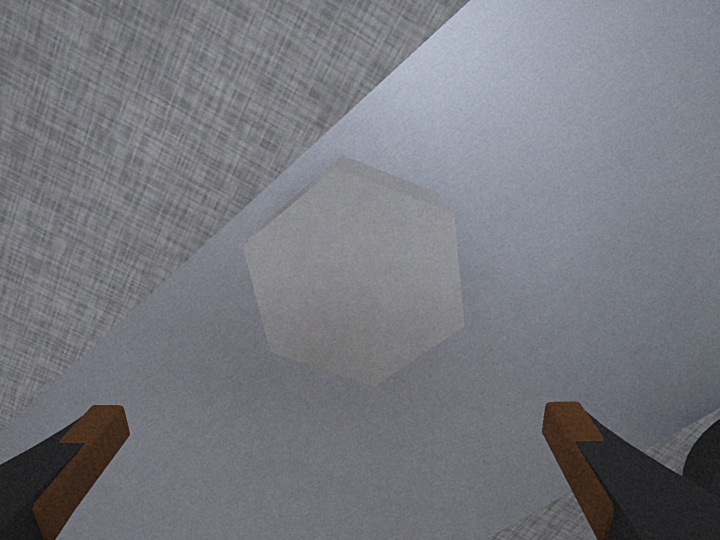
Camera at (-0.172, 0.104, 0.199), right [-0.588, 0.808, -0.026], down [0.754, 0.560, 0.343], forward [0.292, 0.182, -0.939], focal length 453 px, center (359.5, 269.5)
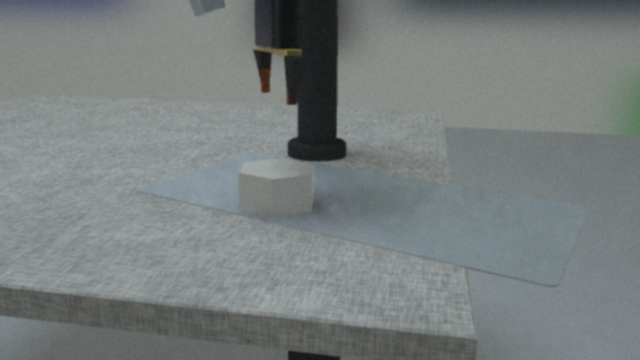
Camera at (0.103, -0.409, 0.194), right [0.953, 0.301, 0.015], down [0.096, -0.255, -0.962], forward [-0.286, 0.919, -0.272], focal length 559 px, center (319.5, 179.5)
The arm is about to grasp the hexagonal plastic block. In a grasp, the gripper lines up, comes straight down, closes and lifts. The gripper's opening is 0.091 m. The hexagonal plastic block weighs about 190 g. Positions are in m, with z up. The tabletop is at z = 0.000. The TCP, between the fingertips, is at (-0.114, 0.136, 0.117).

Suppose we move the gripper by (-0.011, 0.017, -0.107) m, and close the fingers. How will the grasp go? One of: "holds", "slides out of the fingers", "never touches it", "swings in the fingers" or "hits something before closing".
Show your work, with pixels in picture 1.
Open fingertips: (295, 266) and (502, 262)
Their height above the table: 0.011 m
Way in: a finger hits the hexagonal plastic block at (282, 301).
Answer: hits something before closing
